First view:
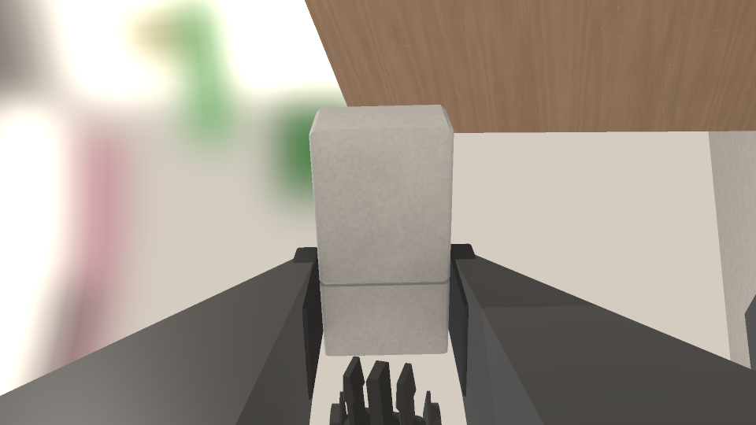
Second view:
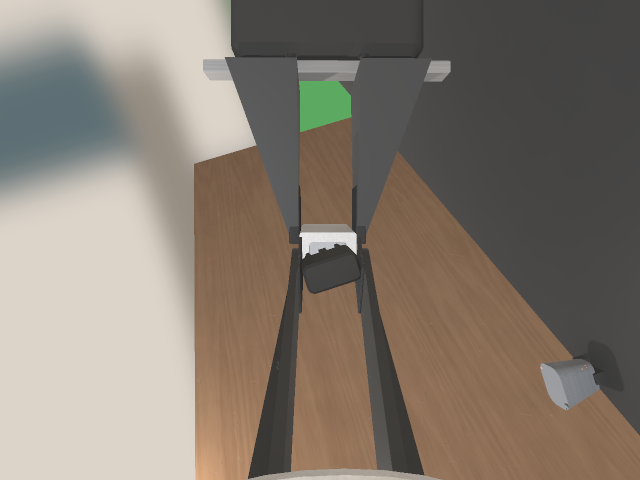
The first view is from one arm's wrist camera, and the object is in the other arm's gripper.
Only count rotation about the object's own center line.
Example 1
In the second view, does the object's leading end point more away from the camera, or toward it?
away

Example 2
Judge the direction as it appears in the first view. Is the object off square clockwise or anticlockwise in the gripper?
clockwise

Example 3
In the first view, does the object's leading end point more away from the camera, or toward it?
toward

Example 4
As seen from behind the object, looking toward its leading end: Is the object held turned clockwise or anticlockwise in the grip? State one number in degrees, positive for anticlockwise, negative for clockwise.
17
